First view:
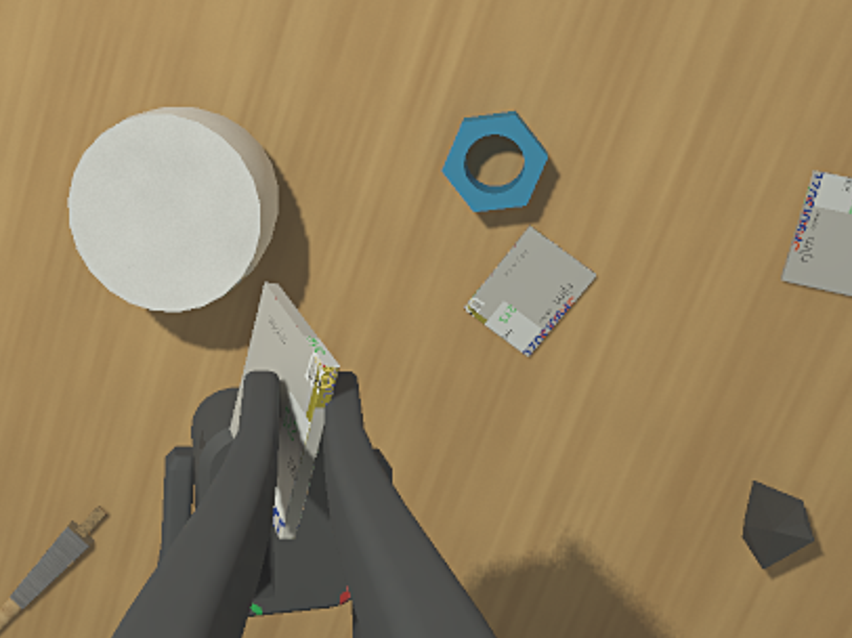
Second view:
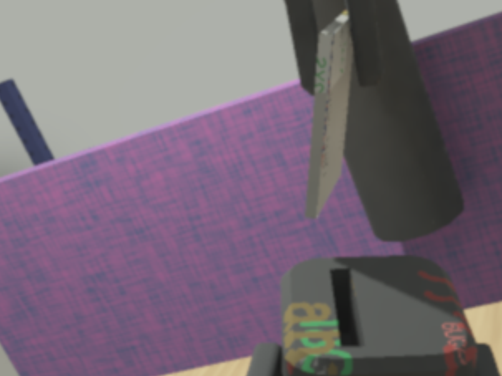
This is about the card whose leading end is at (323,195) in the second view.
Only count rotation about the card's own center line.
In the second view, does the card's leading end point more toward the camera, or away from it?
away
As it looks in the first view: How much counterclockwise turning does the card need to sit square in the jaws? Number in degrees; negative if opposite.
14
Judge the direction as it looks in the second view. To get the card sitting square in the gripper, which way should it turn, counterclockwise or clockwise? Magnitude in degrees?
counterclockwise, 14 degrees
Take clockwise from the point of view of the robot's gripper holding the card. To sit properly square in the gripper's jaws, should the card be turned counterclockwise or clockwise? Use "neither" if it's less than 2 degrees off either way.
counterclockwise
